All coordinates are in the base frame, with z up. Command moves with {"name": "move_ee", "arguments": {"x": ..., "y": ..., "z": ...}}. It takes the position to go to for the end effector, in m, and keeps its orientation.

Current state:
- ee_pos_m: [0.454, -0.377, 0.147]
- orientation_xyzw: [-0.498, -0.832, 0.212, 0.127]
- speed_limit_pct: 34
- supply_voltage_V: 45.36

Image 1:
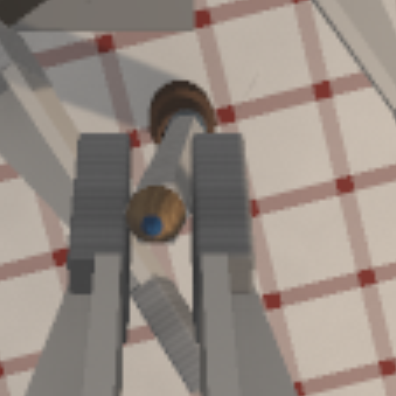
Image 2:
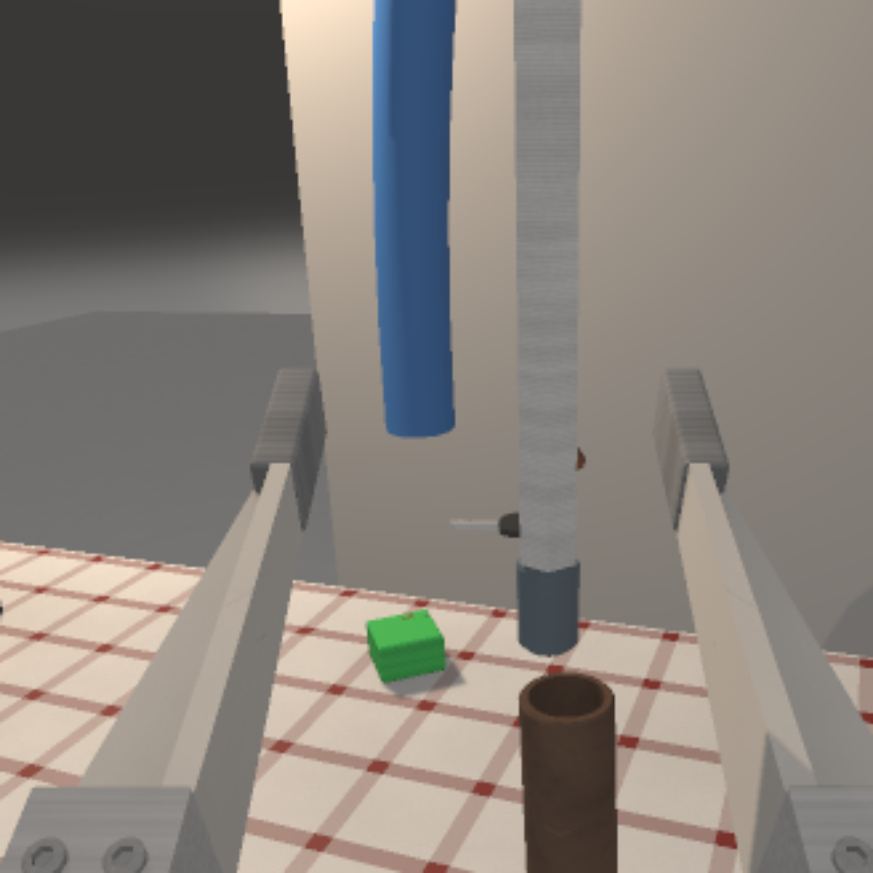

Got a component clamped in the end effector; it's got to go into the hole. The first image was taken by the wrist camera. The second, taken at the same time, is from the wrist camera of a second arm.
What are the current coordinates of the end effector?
[0.454, -0.377, 0.147]
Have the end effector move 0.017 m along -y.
{"name": "move_ee", "arguments": {"x": 0.454, "y": -0.394, "z": 0.147}}
